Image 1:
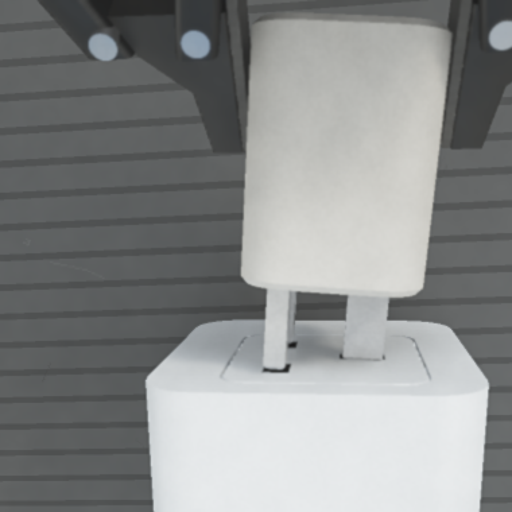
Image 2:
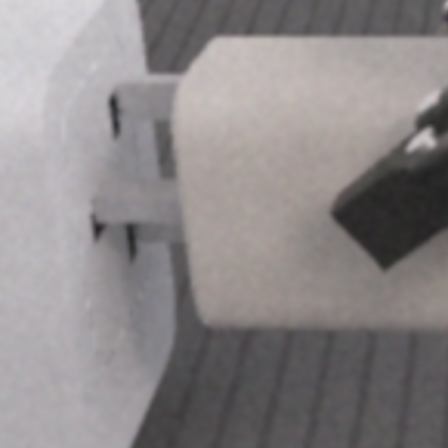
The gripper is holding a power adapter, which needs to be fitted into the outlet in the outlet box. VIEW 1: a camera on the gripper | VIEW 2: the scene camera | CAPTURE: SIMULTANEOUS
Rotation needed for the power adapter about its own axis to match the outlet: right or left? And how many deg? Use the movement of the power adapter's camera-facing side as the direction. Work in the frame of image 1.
0°
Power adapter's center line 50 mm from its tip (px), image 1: x=346, y=94
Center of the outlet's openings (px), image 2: x=110, y=200
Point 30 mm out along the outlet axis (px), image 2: x=291, y=199
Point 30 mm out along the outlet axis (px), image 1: x=327, y=208
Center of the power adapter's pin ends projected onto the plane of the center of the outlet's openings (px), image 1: x=325, y=359
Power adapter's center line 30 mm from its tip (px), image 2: x=293, y=183
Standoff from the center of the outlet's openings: 0.9 mm
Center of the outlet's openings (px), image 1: x=326, y=356

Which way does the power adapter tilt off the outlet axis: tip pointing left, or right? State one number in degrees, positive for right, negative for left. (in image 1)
-4

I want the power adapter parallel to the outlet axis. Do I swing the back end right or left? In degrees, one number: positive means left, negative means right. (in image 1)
4
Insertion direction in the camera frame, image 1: [0.01, 0.96, 0.29]
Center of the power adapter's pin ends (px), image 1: x=325, y=355
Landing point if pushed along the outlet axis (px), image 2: x=107, y=181
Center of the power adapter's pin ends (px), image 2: x=113, y=181

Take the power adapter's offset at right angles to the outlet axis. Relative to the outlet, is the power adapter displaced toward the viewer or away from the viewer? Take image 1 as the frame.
Toward the viewer

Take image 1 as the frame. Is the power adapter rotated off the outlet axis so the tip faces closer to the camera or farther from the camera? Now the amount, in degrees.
Farther, 1°

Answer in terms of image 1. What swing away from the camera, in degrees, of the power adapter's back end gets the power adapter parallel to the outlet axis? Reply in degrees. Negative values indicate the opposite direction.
1

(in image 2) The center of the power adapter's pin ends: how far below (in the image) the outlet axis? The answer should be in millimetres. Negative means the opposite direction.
-3.1

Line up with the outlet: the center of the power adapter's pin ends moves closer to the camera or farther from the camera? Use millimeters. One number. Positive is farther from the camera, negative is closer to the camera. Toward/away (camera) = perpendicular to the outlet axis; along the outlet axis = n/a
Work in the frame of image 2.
1.2
